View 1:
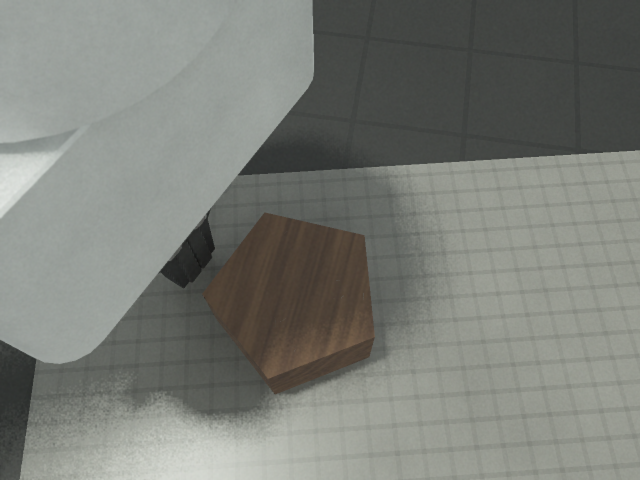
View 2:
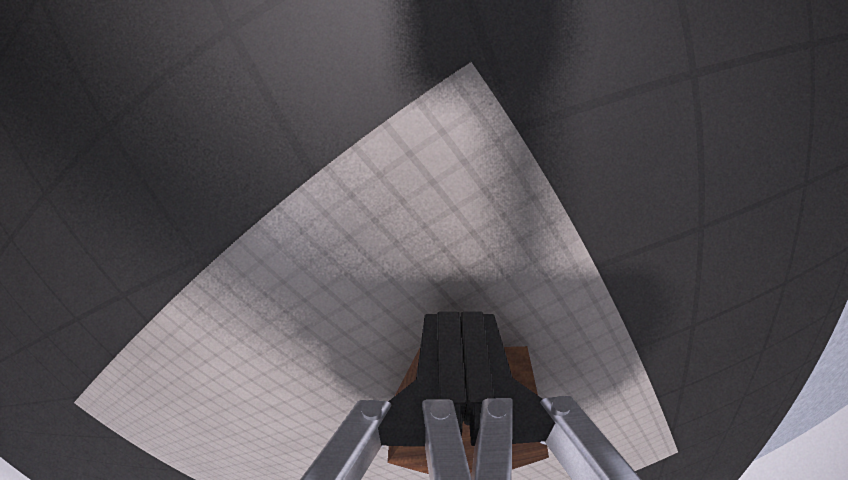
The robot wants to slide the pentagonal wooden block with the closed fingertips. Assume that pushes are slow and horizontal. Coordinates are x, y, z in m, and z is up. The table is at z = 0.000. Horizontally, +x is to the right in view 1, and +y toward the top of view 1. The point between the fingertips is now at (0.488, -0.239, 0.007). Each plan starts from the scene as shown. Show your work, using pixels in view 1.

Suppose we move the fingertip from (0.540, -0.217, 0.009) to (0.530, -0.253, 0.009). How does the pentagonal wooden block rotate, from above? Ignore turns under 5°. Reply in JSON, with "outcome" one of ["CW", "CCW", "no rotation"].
Center of mass: (296, 301)
Path: (325, 207) to (299, 295)
The line of the push goes through the center of mass.
That leaves almost no lever to turn it.
Answer: {"outcome": "no rotation"}

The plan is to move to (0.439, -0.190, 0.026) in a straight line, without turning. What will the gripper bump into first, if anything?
Path of the gripper's tip: (190, 262) to (66, 128)
Height above the table: 0.007 m to 0.026 m
Nothing is in the way.
Answer: Nothing

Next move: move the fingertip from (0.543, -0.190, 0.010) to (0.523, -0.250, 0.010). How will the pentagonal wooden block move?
Center of mass: (296, 301)
Path: (333, 150) to (281, 285)
Looking along the push, its line passes 0.008 m right of the center of mass.
Pushing on the right turns it counterclockwise.
Answer: It slides, and turns counterclockwise by about 30° (seen from above).

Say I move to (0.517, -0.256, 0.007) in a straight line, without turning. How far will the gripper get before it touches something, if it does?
Path of the gripper's tip: (190, 262) to (263, 303)
Height above the table: 0.007 m to 0.007 m
After 0.013 m, a finger hits the pentagonal wooden block at (240, 274).
Answer: About 0.013 m

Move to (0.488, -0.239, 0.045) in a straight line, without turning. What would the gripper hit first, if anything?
Path of the gripper's tip: (190, 262) to (165, 216)
Height above the table: 0.007 m to 0.045 m
Nothing is in the way.
Answer: Nothing

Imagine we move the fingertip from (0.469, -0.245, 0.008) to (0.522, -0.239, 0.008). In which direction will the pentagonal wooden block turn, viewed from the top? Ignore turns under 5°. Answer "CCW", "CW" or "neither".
Center of mass: (296, 301)
Path: (138, 276) to (278, 260)
Looking along the push, its line passes 0.019 m left of the center of mass.
Pushing on the left turns it clockwise.
Answer: CW

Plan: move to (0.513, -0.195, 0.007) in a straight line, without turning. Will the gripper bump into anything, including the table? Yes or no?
Path of the gripper's tip: (190, 262) to (261, 162)
Height above the table: 0.007 m to 0.007 m
Nothing is in the way.
Answer: No

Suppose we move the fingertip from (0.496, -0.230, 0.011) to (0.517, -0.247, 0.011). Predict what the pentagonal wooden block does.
Center of mass: (296, 301)
Path: (212, 235) to (265, 278)
The line of the push goes through the center of mass.
That leaves almost no lever to turn it.
Answer: It slides along with almost no turn.
